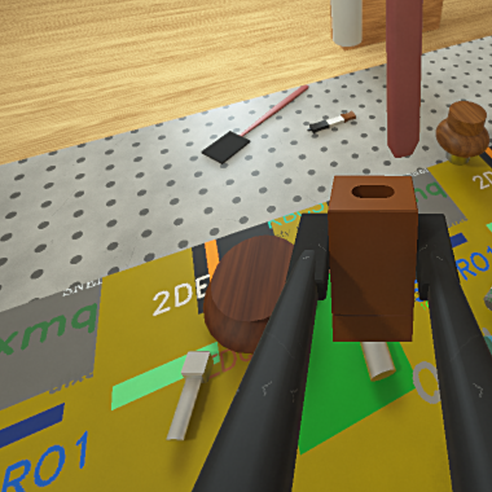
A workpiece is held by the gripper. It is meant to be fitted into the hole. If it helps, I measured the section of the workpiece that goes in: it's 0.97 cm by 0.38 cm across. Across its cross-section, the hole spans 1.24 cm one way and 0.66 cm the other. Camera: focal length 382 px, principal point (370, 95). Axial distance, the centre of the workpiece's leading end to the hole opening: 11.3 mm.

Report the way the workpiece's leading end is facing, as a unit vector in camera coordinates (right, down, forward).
[0.03, 0.93, 0.37]
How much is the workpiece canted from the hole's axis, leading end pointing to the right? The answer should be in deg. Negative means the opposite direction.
1
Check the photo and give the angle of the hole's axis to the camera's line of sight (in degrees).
57°
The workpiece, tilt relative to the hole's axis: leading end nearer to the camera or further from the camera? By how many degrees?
further, 3°
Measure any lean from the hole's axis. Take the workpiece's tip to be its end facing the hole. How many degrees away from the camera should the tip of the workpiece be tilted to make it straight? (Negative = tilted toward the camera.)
-3°
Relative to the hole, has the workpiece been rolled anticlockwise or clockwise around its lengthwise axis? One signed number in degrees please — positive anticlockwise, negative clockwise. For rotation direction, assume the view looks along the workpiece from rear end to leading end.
24
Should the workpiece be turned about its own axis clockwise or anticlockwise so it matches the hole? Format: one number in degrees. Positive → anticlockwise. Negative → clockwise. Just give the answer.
-24
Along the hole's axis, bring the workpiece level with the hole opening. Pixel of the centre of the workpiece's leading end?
(402, 189)
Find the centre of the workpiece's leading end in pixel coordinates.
(403, 154)
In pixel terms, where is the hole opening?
(372, 191)
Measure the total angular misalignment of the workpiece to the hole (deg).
4°
